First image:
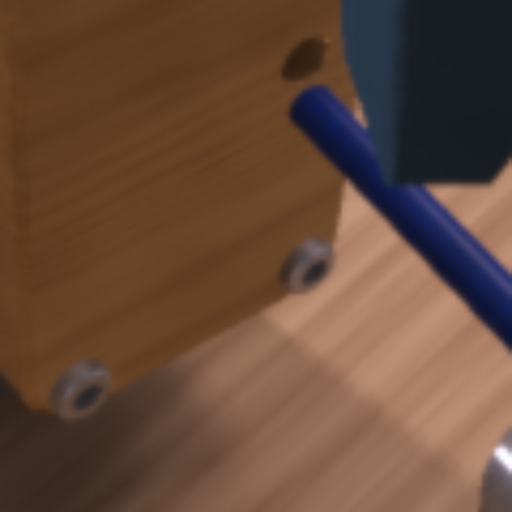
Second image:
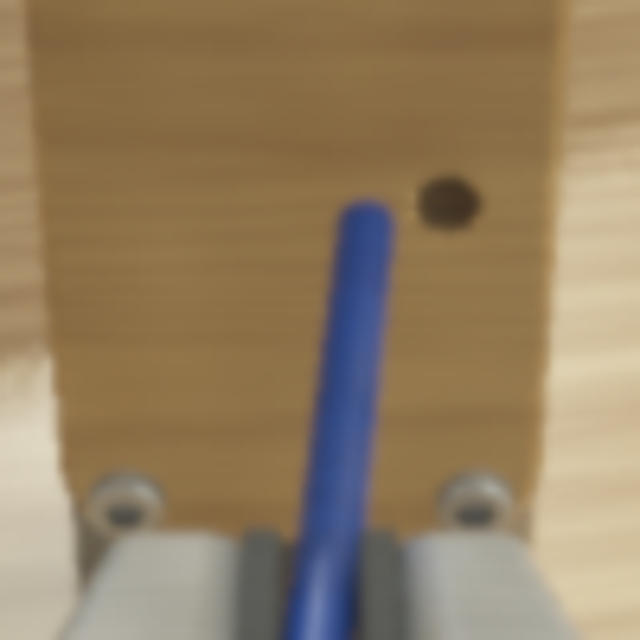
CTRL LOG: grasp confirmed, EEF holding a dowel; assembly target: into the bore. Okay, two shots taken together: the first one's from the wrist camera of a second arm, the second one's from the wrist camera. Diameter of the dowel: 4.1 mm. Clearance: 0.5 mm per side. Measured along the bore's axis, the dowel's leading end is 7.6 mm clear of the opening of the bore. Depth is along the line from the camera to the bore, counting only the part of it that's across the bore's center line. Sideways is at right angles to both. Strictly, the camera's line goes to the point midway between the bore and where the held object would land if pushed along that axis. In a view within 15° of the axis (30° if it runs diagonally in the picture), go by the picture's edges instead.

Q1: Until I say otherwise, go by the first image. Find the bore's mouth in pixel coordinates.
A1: [305, 61]
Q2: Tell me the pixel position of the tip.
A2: [308, 104]
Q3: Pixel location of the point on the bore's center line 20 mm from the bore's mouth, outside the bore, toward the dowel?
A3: [458, 192]
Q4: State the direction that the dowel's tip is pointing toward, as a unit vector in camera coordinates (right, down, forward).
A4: [-0.49, -0.60, 0.63]
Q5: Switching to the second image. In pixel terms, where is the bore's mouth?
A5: [448, 205]
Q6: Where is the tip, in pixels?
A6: [366, 223]
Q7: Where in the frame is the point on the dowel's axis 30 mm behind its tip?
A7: [333, 512]
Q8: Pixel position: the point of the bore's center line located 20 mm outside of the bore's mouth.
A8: [461, 376]
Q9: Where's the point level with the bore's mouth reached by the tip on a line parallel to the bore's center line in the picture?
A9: [364, 164]
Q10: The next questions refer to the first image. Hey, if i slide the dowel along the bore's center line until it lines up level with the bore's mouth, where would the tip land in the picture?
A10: [253, 55]
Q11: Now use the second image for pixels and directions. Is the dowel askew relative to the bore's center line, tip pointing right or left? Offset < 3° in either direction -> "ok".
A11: right
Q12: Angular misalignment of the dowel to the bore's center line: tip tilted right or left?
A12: right
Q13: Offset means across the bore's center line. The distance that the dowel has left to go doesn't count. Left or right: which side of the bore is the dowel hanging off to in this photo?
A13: left
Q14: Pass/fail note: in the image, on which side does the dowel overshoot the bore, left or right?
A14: Left
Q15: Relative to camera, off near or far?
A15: Near
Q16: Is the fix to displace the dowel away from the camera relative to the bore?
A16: Yes
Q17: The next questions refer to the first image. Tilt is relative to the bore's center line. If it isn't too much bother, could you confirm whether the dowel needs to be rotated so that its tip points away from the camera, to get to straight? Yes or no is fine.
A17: No
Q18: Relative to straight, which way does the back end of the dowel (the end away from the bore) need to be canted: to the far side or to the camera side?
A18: Far side
